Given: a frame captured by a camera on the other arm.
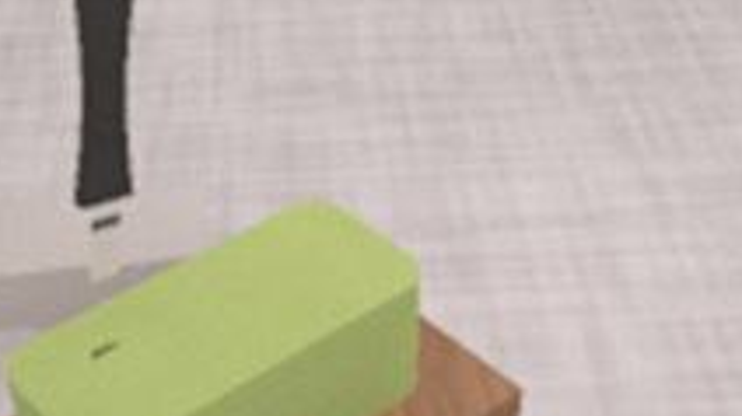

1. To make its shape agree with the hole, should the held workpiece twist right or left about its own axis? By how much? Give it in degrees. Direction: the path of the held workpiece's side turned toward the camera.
Unclear from this view: somewhere between 12 degrees left and 26 degrees right. A closer look or another angle would help.
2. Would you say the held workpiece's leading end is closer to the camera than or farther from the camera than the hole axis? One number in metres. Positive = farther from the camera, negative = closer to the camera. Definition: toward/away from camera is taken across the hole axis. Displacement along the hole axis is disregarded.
0.0008
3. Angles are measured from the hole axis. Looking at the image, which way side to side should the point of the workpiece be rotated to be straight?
Right
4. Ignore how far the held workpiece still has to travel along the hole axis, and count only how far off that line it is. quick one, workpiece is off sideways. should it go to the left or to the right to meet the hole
to the left
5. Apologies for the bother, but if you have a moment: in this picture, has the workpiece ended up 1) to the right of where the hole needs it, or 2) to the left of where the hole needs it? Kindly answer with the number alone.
1
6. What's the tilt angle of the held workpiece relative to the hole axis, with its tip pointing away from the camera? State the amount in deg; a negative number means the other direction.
-9
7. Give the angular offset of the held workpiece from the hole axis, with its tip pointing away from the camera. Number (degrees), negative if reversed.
-9
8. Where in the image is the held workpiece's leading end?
(103, 275)
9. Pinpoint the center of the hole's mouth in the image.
(103, 350)
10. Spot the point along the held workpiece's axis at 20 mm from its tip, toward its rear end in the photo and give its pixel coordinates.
(103, 132)
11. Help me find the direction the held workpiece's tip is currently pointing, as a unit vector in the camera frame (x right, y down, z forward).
[-0.04, 0.86, 0.52]
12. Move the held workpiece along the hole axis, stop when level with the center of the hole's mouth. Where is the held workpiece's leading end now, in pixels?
(113, 344)
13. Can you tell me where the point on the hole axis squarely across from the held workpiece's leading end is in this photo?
(92, 281)
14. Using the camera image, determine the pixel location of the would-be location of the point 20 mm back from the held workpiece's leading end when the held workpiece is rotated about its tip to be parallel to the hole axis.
(84, 147)
